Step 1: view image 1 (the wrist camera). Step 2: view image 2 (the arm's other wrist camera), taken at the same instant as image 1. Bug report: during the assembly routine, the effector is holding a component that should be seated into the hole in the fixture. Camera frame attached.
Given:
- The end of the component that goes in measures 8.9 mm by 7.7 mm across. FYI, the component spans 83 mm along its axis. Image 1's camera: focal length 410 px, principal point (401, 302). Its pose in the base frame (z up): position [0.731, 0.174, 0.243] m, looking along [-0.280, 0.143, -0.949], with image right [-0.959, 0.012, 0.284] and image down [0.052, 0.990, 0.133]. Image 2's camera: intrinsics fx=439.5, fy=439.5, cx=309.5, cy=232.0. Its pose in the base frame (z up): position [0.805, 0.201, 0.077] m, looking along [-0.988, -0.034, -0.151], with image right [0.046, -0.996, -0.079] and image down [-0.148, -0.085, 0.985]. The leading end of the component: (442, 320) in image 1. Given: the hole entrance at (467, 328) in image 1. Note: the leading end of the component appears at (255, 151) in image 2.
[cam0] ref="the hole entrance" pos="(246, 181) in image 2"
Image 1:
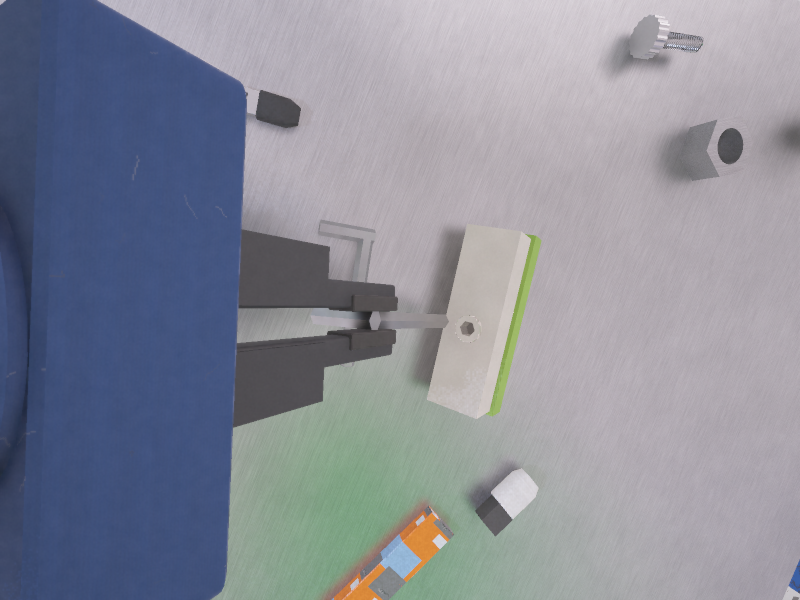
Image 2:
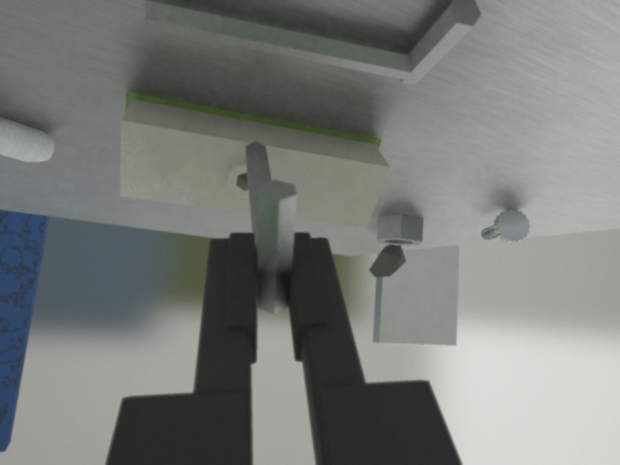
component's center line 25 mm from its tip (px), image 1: (423, 320)
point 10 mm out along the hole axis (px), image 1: (460, 328)
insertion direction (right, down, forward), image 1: [0.50, 0.05, 0.87]
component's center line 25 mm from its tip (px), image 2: (259, 182)
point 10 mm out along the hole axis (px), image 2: (247, 194)
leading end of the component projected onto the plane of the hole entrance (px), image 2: (255, 148)
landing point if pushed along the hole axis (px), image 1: (444, 321)
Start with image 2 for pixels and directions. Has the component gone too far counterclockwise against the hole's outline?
Yes
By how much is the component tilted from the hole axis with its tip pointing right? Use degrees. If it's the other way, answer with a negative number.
0.0
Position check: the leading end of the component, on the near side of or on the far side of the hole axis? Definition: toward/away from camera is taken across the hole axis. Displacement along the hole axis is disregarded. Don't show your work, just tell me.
near side
